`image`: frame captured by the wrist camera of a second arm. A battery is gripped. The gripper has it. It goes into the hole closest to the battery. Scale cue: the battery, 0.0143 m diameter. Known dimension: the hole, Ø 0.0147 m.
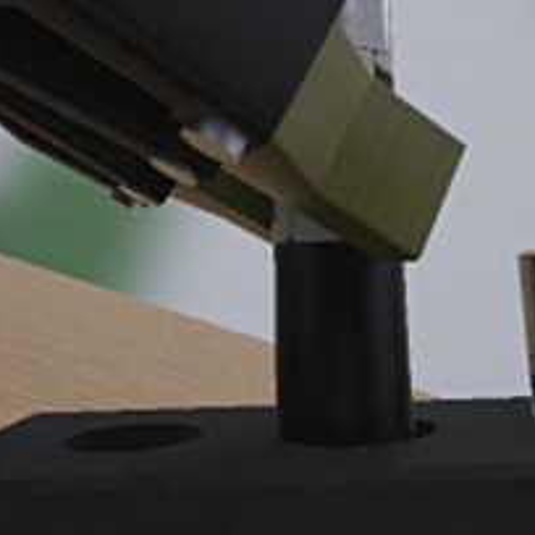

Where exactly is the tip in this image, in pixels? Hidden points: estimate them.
[344, 433]

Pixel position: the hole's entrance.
[367, 428]

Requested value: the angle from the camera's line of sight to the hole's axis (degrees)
79.6

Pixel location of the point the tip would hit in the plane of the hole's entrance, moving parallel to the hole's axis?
[344, 435]

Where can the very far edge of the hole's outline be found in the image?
[365, 416]

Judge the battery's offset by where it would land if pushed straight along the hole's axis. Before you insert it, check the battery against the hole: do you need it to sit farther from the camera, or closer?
Farther

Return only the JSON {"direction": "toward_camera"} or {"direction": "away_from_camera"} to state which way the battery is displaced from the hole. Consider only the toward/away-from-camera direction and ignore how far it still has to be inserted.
{"direction": "toward_camera"}

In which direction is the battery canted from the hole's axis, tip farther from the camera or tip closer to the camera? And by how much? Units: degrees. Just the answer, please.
0.5° farther

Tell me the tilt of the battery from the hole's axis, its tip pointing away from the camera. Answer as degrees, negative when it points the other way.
0.5

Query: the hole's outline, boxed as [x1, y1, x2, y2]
[298, 415, 436, 444]

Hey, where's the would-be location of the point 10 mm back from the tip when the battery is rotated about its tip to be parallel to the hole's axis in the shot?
[340, 329]

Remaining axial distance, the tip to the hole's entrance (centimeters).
0.02 cm

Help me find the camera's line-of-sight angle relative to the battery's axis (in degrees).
78.9

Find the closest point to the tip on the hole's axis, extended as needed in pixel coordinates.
[367, 426]

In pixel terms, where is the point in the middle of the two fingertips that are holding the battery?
[375, 212]

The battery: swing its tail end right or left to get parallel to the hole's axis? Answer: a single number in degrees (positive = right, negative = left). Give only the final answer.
-0.2

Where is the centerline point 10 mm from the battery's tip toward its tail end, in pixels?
[341, 329]

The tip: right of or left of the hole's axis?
Left

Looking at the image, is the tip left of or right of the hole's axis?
Left
